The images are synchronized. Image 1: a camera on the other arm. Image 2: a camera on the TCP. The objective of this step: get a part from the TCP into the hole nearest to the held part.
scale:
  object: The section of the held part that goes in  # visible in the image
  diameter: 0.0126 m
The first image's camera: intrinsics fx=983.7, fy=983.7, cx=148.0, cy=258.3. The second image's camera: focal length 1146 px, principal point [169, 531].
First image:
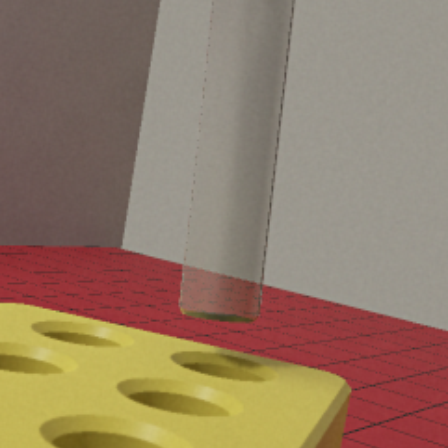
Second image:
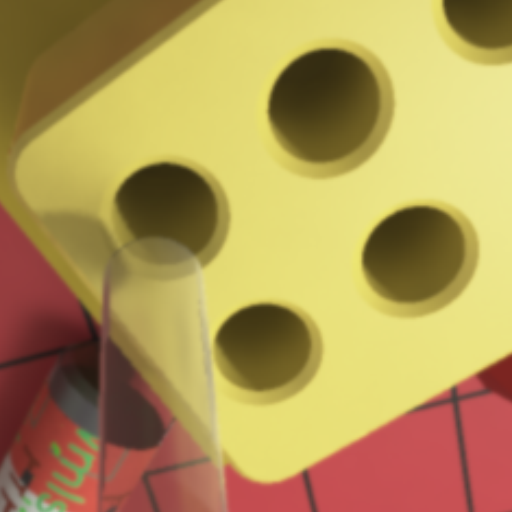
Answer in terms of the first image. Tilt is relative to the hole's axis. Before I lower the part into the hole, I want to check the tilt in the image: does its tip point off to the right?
Yes

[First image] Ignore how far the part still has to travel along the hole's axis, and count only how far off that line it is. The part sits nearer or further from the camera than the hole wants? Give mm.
Further, 4.8 mm.

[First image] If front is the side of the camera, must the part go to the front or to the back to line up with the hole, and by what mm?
To the front, 4.8 mm.

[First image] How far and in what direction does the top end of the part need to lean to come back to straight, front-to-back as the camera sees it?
3° toward the camera

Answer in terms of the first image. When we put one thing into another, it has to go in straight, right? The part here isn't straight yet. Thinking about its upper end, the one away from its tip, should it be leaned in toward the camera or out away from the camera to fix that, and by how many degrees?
In toward the camera, 3 degrees.

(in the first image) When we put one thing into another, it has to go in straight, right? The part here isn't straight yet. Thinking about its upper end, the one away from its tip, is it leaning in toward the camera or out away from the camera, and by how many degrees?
Out away from the camera, 3 degrees.

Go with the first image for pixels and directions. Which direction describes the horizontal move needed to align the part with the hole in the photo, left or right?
Right
